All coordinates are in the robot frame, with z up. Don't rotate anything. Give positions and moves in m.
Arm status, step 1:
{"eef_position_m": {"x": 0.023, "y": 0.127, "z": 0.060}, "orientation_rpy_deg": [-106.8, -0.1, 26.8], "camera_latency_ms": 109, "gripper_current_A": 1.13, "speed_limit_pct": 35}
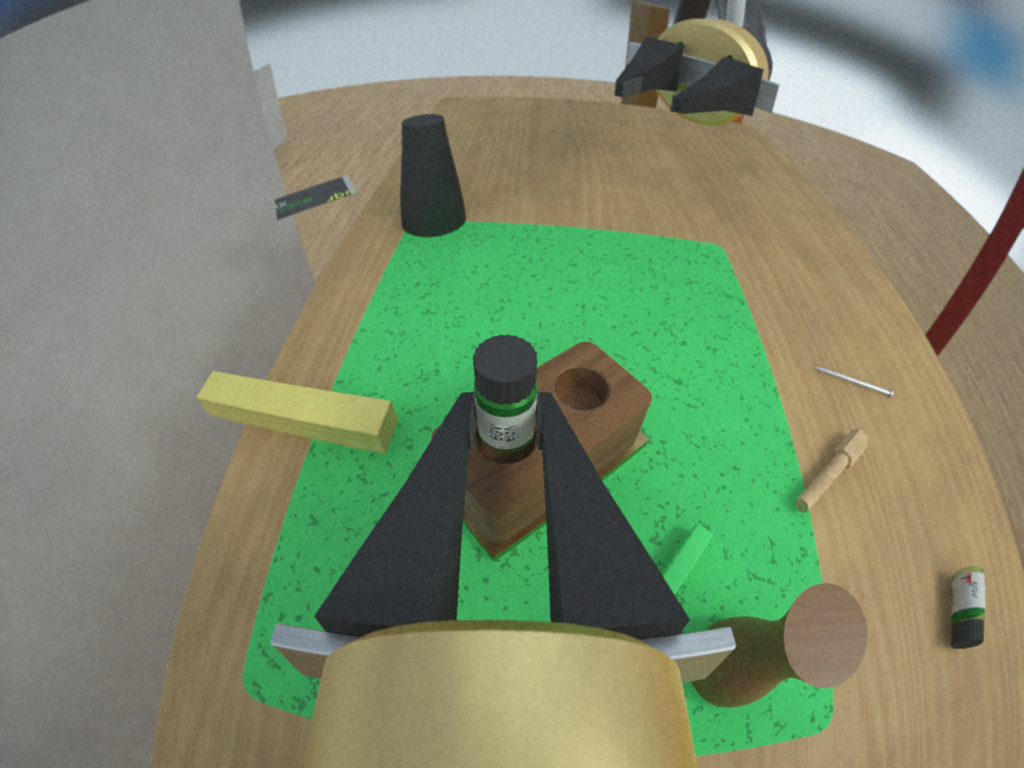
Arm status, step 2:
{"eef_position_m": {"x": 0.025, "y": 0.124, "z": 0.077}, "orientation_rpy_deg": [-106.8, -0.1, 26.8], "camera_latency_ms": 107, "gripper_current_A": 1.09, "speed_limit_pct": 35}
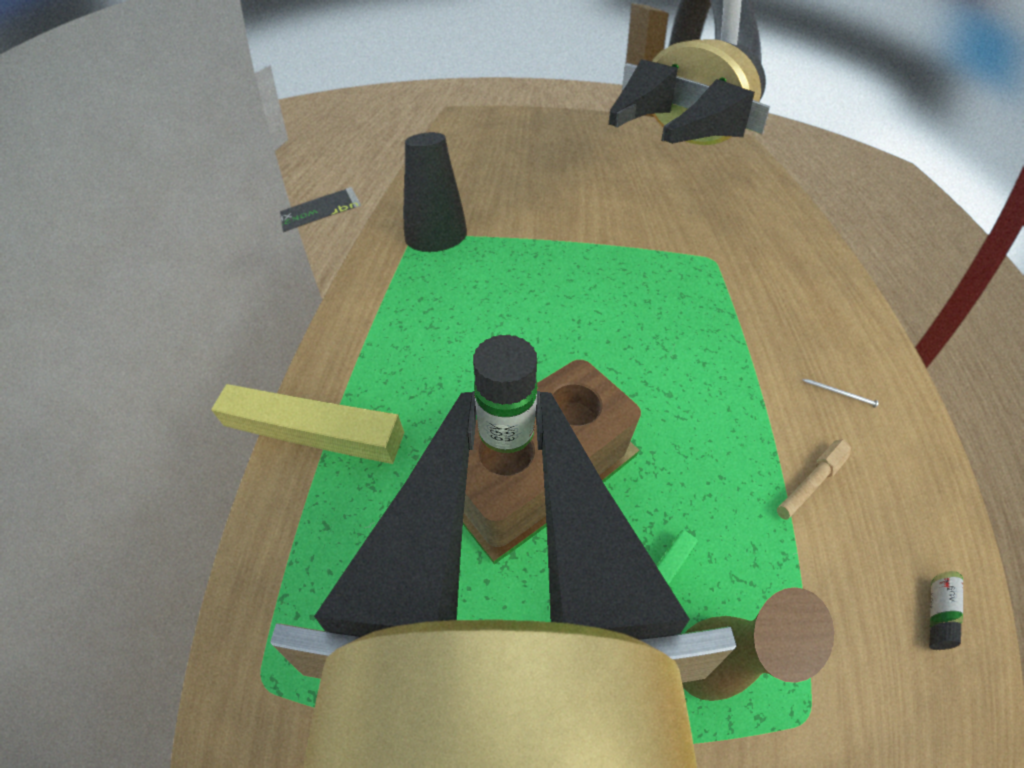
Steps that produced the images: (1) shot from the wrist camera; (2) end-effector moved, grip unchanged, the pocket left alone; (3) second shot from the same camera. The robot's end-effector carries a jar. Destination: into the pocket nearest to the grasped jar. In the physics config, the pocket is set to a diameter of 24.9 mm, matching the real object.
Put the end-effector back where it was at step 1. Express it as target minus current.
{"x": -0.002, "y": 0.003, "z": -0.017}
